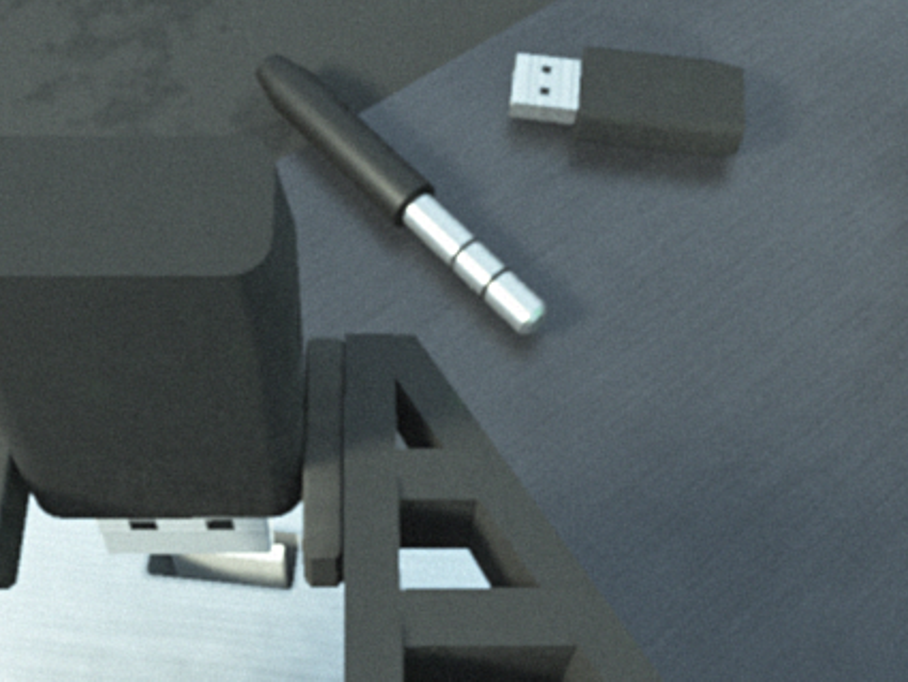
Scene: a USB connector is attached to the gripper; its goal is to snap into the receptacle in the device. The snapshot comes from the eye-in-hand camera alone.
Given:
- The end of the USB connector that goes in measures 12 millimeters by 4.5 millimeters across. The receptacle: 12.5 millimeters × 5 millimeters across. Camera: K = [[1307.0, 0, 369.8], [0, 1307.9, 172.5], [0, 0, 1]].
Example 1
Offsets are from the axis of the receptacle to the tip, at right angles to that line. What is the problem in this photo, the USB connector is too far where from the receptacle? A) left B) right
A
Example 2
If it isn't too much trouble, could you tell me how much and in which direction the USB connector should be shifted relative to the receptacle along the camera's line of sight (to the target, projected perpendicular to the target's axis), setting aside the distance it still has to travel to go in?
3.4 mm away from the camera
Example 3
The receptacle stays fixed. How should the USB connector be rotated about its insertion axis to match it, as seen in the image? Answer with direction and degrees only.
clockwise 6.6 degrees
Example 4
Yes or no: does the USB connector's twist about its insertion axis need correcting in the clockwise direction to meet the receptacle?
Yes
